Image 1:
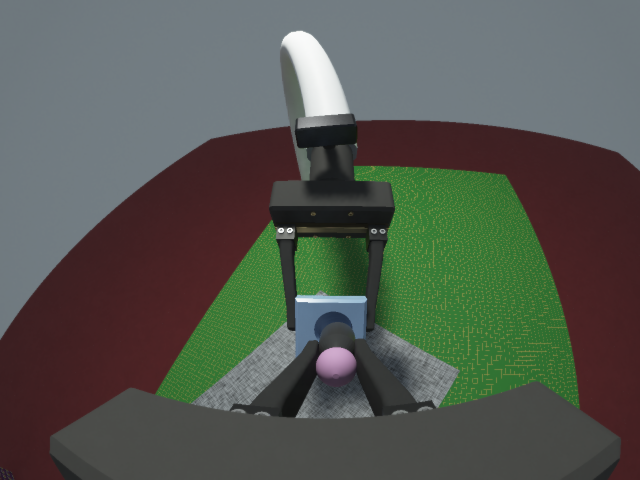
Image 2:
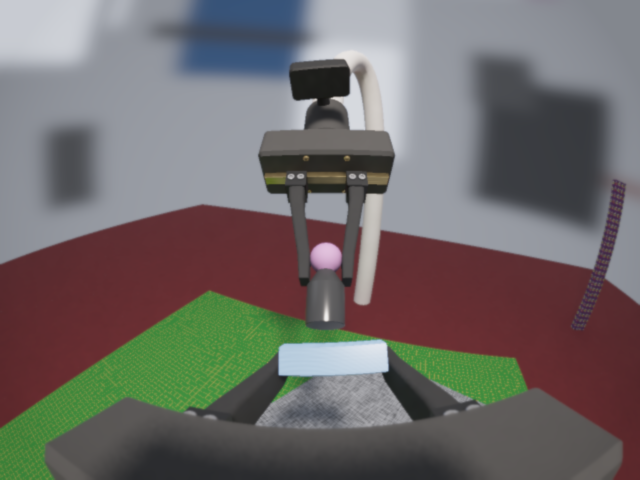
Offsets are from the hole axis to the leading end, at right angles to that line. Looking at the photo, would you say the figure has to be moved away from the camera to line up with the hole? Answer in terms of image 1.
No

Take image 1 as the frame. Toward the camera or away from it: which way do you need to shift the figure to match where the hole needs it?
Toward

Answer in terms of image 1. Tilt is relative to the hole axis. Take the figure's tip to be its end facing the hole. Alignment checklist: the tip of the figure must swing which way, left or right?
left

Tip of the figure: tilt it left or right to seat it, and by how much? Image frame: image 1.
Left by 2.1°

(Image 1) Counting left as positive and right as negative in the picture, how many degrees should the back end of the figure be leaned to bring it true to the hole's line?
-2.1°

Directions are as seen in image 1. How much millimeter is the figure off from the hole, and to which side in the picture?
3 mm to the right

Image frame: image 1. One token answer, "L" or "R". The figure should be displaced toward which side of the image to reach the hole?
L
